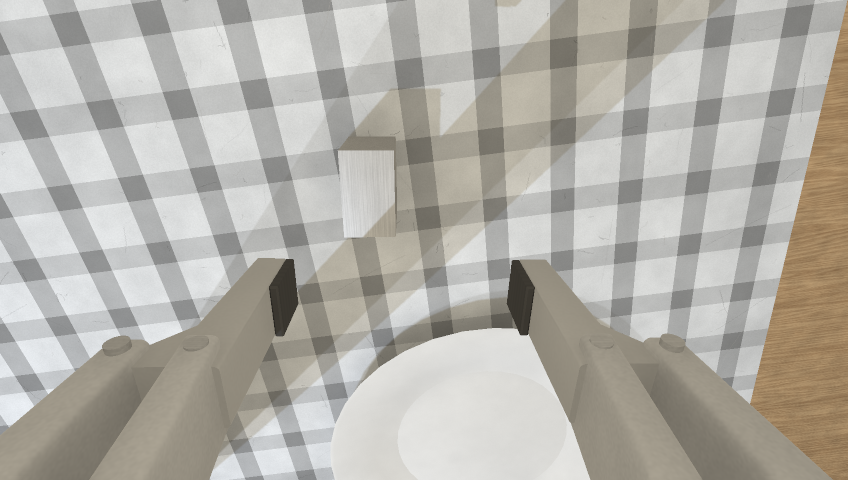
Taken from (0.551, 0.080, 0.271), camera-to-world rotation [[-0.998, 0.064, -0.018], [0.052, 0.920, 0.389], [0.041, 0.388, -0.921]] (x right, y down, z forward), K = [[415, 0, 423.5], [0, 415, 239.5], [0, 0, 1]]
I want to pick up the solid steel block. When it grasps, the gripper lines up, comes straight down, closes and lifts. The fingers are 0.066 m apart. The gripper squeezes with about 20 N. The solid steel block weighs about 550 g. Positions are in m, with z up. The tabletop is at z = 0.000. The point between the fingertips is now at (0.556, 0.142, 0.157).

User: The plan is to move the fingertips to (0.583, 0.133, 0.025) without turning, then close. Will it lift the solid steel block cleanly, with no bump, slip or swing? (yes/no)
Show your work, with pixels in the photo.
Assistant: Open fingertips: (301, 163) and (412, 165)
Their height above the table: 0.025 m
Way in: clear.
The fingers overlap it by 0.022 m from their tips.
Width at the pads: 0.030 m
Once gripped, the pads press on it head-on.
Weight: about 550 g
Center of mass: (371, 184), 0.012 m horizontally from the middle of where it's gripped
The pads can hold that.
Answer: yes
